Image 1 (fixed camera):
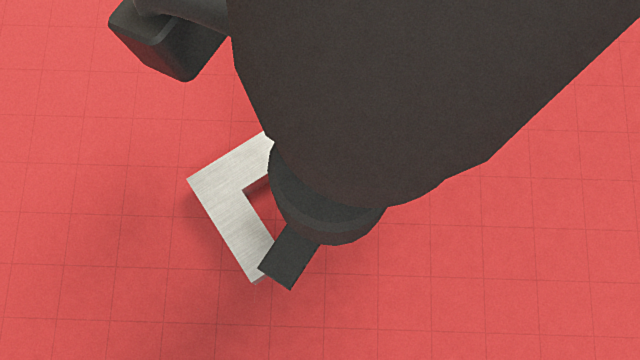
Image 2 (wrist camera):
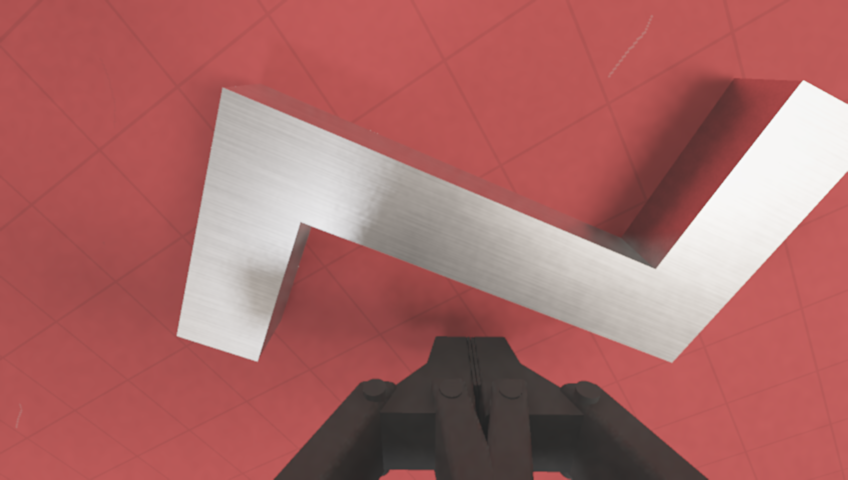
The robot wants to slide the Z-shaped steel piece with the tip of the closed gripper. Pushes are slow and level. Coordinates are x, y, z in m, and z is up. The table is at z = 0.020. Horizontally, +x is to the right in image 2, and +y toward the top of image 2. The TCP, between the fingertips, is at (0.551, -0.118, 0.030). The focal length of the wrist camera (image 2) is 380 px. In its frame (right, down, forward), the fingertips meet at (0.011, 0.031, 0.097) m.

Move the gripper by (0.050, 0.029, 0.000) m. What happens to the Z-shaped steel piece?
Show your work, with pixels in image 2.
The push goes from (468, 362) to (702, 265).
In image 2, it goes mostly right.
The center of mass is at (477, 230). Projected to the push's height, it's at (478, 235).
The push's line passes below the center of mass.
Pushing right, below the center of mass, turns it counterclockwise.
Answer: It slides, and turns counterclockwise by about 20° (seen from above).

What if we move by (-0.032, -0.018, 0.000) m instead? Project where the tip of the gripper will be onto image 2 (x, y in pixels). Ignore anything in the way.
(350, 411)

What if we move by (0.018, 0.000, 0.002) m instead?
(539, 368)

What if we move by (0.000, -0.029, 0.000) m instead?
(463, 440)
